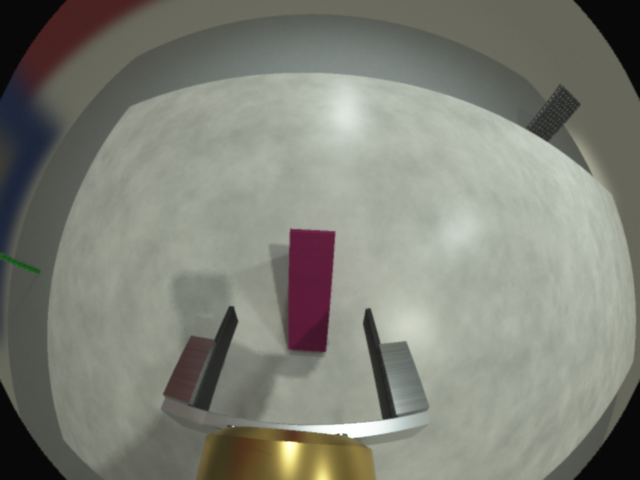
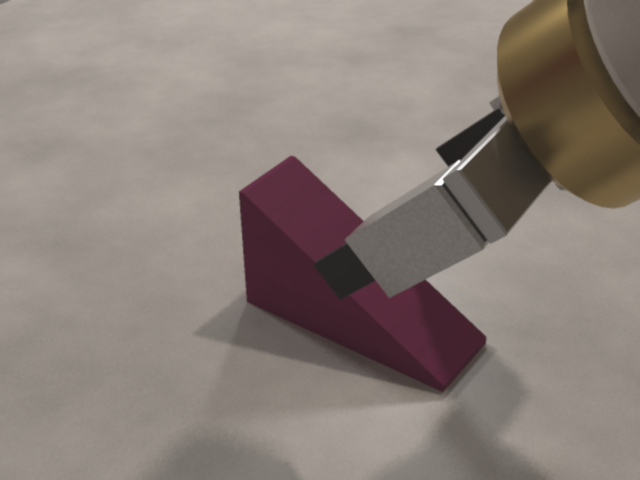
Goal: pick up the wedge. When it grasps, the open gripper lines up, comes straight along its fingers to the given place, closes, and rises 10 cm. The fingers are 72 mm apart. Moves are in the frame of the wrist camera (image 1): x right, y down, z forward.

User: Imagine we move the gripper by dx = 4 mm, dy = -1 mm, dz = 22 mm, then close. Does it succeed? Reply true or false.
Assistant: false
